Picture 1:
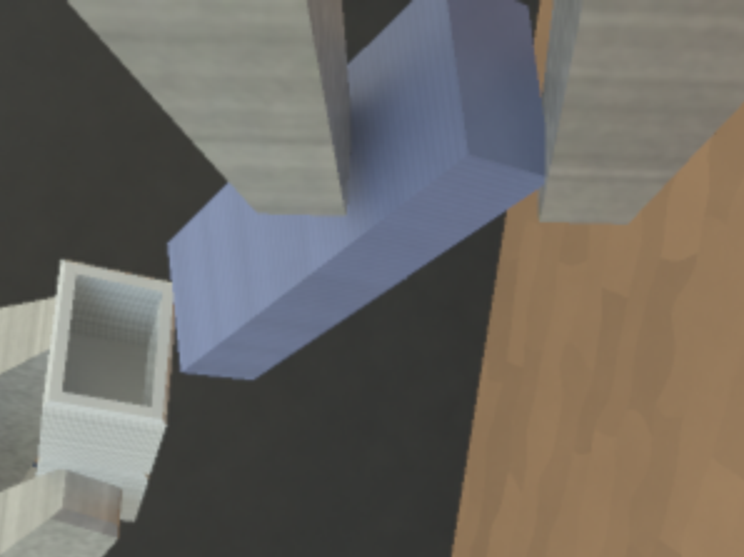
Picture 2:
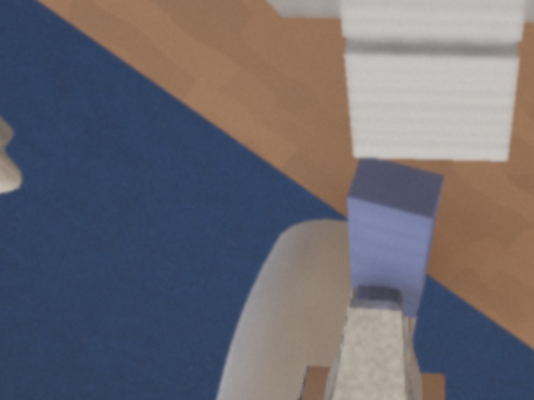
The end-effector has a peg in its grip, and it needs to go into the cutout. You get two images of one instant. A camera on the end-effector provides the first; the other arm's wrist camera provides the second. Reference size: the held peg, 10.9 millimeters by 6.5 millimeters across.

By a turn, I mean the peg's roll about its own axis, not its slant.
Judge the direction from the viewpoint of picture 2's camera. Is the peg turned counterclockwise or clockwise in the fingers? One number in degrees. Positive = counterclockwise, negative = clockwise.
-11

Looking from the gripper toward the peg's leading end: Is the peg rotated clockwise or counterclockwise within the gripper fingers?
counterclockwise

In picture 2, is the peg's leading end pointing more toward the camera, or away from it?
toward
